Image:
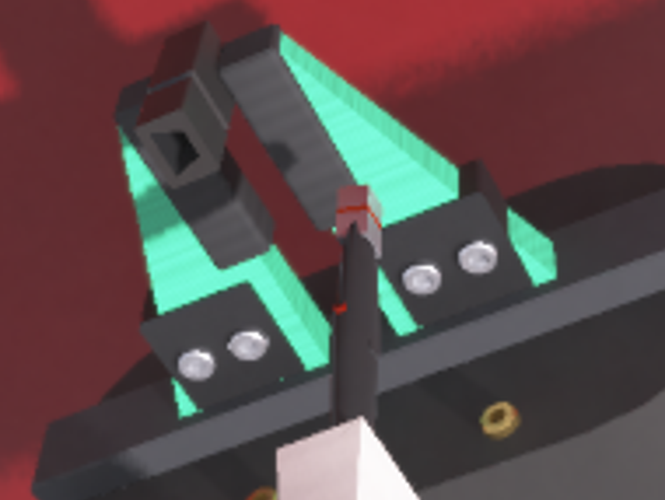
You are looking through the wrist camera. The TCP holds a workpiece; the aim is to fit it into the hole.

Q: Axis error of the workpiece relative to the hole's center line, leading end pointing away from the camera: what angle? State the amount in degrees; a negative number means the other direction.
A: -1.6
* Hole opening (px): [177, 149]
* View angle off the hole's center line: 32.5°
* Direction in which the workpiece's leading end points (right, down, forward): [0.01, -0.51, 0.86]
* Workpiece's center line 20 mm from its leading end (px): [357, 310]
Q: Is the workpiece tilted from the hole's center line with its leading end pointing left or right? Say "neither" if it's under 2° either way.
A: neither
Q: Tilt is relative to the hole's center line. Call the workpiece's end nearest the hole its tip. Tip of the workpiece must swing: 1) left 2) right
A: 2
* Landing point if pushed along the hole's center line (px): [364, 183]
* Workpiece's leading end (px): [363, 199]
